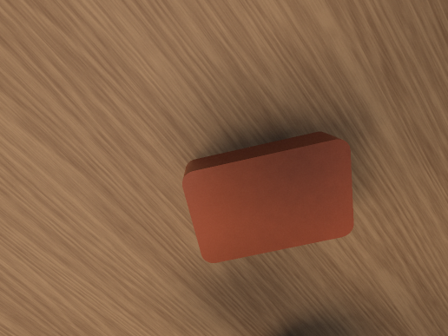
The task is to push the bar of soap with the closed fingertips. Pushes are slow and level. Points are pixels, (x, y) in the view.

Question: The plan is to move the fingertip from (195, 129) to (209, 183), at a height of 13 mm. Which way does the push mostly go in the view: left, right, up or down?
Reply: down

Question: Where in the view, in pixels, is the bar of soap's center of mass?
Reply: (266, 197)

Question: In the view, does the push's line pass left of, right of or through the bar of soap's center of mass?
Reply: Left of it

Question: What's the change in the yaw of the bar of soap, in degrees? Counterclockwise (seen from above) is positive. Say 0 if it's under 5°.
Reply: 14
